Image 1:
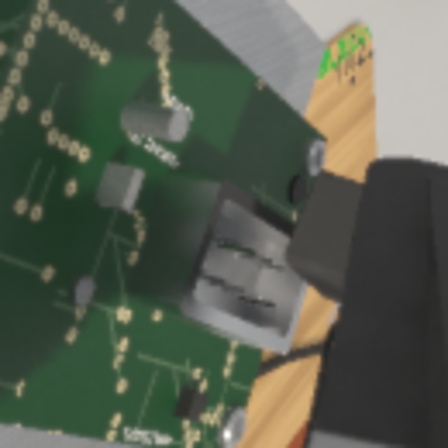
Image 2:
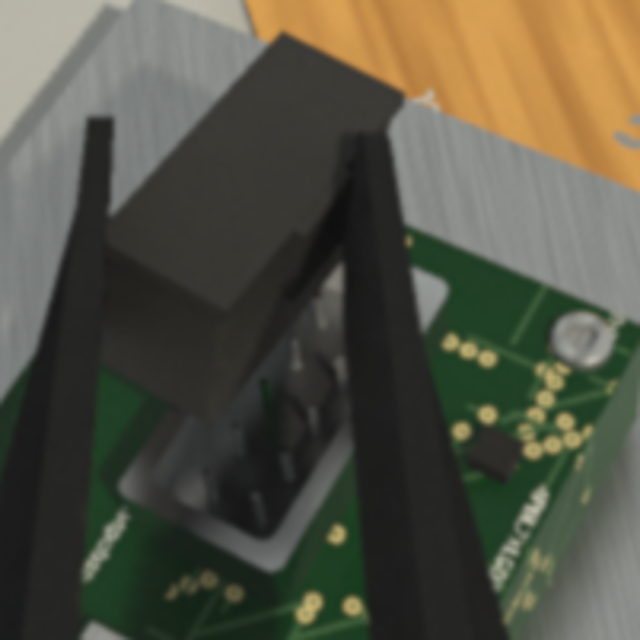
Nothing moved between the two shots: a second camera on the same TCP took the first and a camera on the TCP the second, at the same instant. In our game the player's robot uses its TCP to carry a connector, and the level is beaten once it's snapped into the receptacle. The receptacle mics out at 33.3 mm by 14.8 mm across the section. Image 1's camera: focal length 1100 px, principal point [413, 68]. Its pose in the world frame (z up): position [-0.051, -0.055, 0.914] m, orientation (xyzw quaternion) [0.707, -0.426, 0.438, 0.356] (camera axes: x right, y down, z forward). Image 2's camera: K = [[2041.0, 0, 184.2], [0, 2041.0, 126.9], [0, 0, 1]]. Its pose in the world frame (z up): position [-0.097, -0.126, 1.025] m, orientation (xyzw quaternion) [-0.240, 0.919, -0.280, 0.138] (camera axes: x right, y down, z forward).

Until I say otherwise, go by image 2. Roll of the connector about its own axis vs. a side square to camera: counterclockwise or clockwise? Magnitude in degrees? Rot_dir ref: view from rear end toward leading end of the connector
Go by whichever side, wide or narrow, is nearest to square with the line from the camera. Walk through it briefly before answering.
Across its leading end, its midline runs from [180, 257] to [296, 321]
Square to the camera, that would run from [169, 279] to [305, 299]
So it's rolled about 26° clockwise
Final answer: Clockwise, 26°
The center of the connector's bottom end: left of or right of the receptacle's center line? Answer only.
Left
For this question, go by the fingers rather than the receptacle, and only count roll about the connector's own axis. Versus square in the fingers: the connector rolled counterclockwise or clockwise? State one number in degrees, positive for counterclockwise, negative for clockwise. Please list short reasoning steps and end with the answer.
Across its leading end, its midline runs from [180, 257] to [296, 321]
Square in the fingers, that would run from [169, 284] to [305, 293]
So it's rolled about 31° clockwise
Final answer: -31
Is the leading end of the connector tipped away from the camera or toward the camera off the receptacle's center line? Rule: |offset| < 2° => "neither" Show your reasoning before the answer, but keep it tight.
If it were straight, the connector would be seen about 32° from end-on
It's seen about 38° from end-on
Its rear end leans 38 - 32 = 6° away from the camera, so its leading end points toward the camera
Final answer: Toward
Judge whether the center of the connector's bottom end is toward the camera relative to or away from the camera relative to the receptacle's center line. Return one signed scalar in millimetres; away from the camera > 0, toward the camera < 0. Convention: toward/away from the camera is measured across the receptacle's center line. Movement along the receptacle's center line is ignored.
9.0
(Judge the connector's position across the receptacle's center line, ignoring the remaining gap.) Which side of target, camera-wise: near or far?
Far.
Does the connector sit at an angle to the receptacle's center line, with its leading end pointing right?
No
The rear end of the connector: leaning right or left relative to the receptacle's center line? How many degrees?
Right, 12°
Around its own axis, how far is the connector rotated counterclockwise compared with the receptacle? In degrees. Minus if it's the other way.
-1
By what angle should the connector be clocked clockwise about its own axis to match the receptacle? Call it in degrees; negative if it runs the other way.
-1
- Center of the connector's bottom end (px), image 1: [320, 237]
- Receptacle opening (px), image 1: [258, 273]
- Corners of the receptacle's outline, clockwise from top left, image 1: [225, 197], [311, 252], [286, 339], [192, 298]
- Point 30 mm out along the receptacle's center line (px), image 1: [439, 314]
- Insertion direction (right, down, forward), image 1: [-0.92, -0.13, 0.36]
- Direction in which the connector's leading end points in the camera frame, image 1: [-0.93, -0.30, 0.22]
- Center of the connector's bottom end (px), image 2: [237, 289]
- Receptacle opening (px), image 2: [287, 385]
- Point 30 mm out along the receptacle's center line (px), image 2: [261, 232]
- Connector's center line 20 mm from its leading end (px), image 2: [255, 164]
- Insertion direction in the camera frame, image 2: [0.12, 0.58, 0.80]
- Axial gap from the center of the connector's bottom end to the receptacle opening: 6.3 mm
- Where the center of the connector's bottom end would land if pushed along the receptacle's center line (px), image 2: [243, 319]
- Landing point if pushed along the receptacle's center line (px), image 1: [286, 229]
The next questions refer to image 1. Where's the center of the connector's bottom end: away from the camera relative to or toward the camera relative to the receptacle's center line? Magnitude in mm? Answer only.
Away, 6.0 mm
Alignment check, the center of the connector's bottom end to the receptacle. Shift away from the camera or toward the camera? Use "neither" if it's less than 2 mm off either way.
Toward
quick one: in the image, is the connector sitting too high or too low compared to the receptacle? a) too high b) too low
a
